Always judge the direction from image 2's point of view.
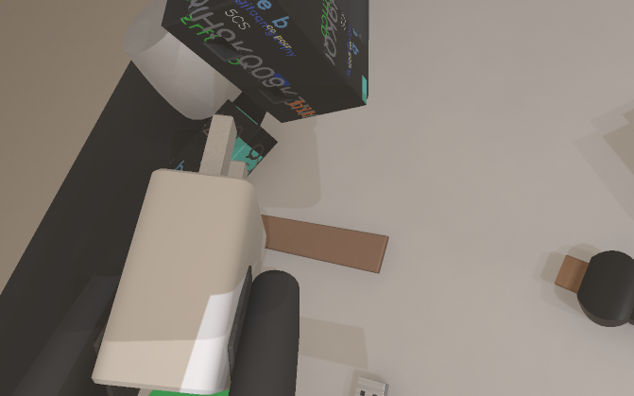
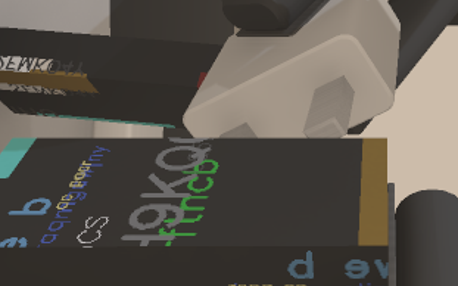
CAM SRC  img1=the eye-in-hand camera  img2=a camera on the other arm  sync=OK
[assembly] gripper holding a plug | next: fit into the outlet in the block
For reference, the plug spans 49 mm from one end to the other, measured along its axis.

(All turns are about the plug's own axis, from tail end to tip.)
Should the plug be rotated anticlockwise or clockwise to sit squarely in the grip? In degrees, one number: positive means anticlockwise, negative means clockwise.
-2
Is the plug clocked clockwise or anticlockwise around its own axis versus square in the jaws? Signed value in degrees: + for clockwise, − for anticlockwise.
-2
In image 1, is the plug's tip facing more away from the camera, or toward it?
away
